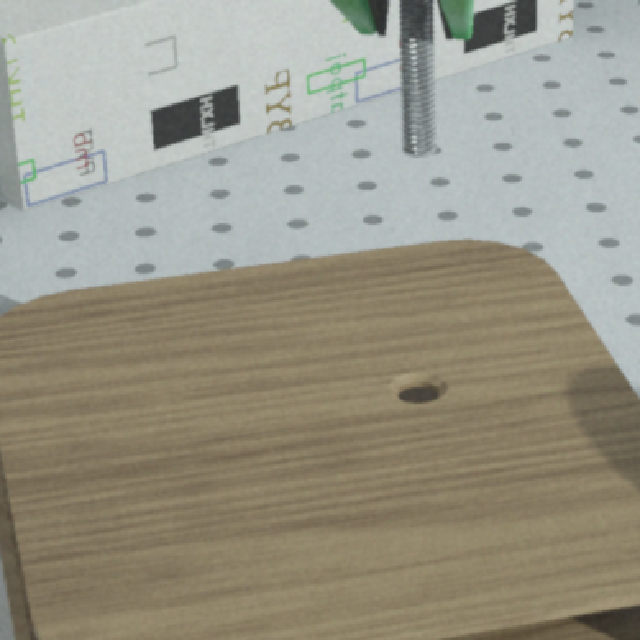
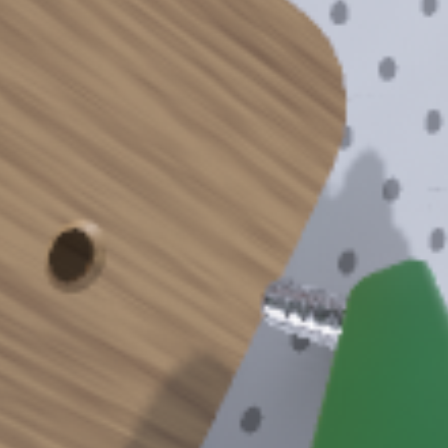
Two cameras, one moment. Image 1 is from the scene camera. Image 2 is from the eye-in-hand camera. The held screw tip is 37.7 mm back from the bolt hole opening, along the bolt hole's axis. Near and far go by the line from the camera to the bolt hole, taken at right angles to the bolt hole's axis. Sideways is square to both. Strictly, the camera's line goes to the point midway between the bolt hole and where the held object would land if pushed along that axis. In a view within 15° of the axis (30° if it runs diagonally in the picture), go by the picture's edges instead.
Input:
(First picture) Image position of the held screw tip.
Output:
(418, 150)
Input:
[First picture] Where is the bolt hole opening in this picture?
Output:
(418, 387)
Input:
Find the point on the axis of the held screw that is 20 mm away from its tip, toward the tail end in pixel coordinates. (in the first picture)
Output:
(416, 18)
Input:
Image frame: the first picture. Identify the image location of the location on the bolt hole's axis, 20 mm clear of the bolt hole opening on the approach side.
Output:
(416, 270)
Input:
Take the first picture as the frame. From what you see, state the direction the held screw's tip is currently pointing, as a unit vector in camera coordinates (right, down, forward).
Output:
[0.01, 0.85, 0.53]
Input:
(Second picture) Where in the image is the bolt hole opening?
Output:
(75, 256)
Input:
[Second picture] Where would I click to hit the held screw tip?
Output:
(278, 301)
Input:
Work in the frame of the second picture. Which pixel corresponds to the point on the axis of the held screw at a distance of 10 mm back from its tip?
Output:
(340, 322)
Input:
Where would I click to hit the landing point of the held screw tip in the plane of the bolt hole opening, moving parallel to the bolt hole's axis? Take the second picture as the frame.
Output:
(95, 239)
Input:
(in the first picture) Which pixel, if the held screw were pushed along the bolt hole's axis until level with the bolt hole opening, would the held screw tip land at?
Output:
(421, 376)
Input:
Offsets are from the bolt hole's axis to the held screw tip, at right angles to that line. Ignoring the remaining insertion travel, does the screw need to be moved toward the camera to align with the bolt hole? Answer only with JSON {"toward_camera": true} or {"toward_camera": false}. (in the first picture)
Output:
{"toward_camera": true}
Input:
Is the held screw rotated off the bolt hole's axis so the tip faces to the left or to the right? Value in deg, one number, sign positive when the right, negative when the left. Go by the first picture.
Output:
0
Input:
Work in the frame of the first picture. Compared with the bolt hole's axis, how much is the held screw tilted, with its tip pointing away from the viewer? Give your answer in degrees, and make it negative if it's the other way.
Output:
0
